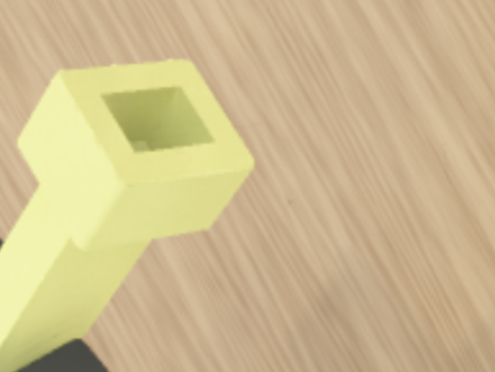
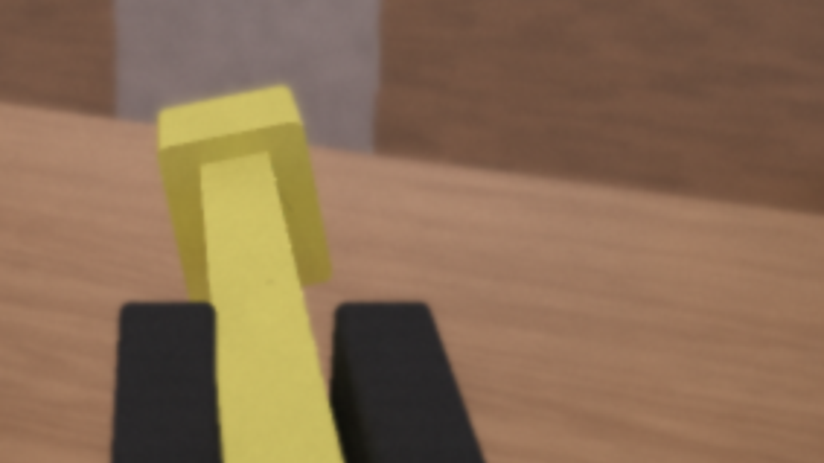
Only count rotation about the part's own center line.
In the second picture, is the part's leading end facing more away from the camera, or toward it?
away

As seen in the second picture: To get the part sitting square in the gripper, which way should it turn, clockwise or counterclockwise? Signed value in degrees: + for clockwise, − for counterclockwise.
12

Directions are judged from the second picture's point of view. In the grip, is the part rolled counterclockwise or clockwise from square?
counterclockwise
